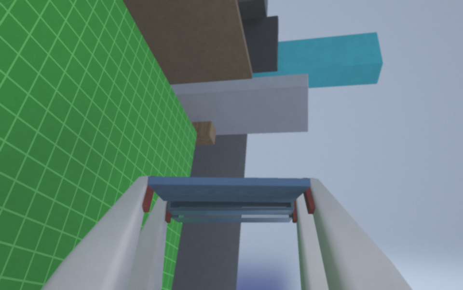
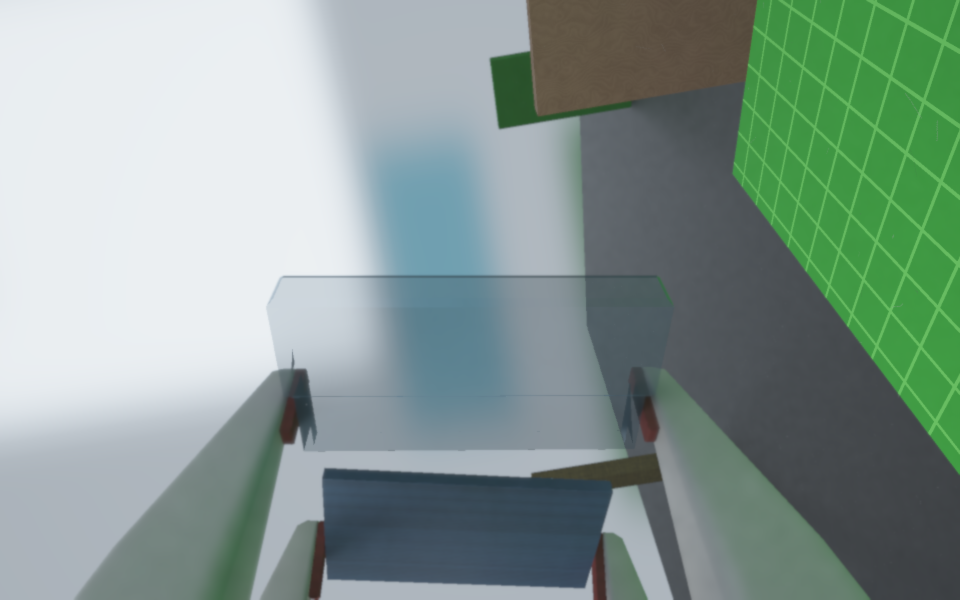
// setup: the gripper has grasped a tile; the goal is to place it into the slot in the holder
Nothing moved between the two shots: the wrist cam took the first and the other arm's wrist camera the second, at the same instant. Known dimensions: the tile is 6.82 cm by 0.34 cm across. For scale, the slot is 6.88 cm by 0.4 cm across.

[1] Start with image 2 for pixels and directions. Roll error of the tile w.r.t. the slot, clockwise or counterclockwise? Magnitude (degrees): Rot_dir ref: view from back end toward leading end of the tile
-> 0°
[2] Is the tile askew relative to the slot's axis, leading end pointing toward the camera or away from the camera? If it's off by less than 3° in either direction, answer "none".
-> none
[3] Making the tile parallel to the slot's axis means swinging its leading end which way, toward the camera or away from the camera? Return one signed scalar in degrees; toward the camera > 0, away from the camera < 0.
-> 1
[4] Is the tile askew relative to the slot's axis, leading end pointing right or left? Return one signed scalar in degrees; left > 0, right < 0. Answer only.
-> -4
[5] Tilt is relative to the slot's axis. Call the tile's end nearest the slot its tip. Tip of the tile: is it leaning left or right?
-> Right.
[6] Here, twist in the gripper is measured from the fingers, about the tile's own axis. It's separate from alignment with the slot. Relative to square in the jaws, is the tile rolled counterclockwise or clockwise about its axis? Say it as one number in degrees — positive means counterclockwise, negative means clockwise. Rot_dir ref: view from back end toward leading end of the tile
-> 0
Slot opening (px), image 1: (229, 203)
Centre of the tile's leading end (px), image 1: (228, 198)
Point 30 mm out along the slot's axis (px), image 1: (226, 191)
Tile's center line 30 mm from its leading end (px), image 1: (229, 185)
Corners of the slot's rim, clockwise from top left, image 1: (170, 200), (290, 199), (290, 206), (170, 207)
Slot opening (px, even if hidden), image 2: (470, 438)
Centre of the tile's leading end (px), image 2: (469, 479)
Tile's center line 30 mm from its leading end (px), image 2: (460, 560)
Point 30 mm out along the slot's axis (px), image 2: (469, 525)
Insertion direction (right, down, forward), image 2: [0.01, -0.84, -0.55]
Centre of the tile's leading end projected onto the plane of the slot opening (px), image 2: (470, 438)
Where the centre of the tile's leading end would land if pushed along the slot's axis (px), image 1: (229, 203)
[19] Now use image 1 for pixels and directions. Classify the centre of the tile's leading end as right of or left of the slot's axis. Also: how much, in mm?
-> 0.0 mm
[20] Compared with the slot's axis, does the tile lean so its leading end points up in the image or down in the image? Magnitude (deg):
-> Up, 1°
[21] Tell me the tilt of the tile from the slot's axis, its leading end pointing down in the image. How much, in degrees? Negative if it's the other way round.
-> -1
